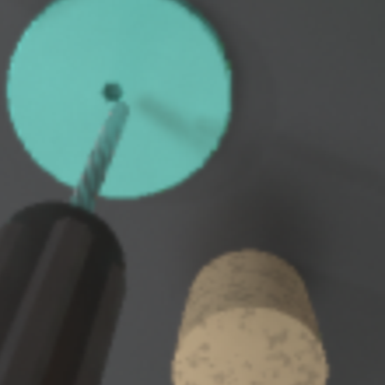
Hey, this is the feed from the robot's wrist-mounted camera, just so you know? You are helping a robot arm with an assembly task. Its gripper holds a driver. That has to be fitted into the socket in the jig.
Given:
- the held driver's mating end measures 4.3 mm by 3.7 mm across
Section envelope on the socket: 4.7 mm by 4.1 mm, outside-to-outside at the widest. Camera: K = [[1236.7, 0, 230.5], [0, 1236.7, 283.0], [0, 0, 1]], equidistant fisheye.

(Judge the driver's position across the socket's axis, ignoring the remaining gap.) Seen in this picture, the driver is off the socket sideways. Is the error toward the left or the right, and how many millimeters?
Toward the right, 2.4 mm

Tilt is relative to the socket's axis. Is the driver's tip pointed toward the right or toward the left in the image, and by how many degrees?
Toward the right, 3°
